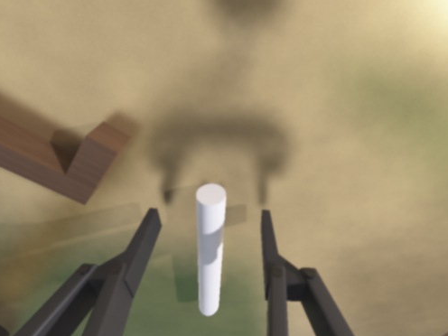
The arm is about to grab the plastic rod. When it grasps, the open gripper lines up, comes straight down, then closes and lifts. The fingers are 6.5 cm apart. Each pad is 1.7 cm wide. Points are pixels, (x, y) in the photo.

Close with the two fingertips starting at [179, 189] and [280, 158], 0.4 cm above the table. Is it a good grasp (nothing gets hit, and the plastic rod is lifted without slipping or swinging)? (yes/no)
no
